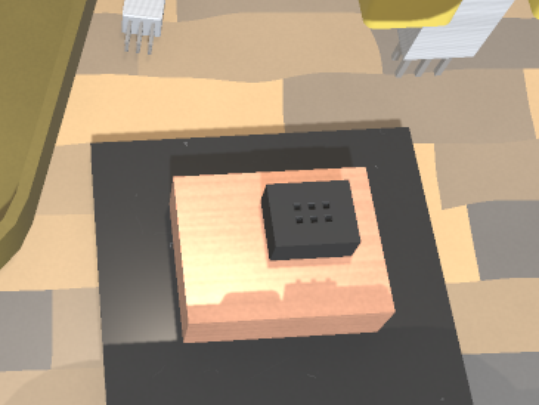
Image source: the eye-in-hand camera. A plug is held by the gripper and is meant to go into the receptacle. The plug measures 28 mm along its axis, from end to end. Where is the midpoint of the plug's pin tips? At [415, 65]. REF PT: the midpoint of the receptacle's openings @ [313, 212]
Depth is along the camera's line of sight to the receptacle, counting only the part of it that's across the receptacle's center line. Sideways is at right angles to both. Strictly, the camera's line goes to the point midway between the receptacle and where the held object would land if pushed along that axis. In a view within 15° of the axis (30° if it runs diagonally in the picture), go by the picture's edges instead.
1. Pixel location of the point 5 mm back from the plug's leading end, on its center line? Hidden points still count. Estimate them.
[430, 42]

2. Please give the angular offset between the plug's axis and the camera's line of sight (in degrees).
38 degrees

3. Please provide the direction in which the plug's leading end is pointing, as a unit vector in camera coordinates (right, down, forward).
[-0.01, 0.32, 0.95]

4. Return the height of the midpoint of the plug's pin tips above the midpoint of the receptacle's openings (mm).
40.3 mm

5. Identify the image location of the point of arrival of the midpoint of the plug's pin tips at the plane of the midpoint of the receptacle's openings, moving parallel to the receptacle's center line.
[335, 209]

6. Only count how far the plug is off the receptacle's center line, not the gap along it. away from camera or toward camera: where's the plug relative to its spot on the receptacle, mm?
away from camera, 2.4 mm

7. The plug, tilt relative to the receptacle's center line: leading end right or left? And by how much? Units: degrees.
left, 2 degrees

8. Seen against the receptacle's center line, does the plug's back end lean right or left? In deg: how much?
right, 2 degrees
